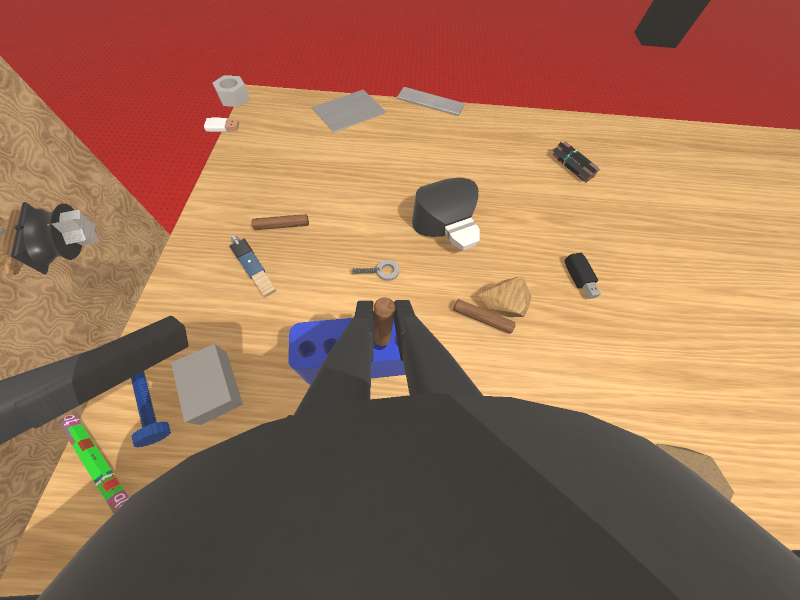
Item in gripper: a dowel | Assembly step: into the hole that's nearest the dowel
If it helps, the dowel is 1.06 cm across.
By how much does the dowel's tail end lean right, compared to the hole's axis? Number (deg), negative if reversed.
1
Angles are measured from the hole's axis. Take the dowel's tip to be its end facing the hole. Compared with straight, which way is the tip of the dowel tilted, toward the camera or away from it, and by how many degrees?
Away from the camera, 2°
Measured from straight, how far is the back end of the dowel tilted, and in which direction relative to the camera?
2°, toward the camera
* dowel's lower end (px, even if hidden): [382, 338]
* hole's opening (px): [379, 341]
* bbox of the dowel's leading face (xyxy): [374, 331, 389, 344]
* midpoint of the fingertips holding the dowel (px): [383, 311]
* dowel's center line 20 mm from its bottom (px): [382, 327]
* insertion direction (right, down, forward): [-0.04, 0.45, 0.89]
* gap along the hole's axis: 0.24 cm
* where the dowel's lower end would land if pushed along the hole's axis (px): [381, 339]
